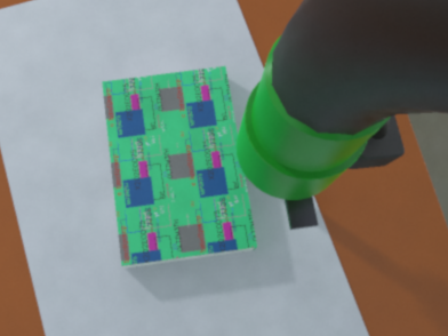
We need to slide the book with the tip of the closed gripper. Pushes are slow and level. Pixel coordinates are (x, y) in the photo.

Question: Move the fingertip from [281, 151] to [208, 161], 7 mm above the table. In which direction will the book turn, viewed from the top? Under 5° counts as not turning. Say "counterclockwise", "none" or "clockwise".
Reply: none

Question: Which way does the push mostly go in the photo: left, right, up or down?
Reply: left
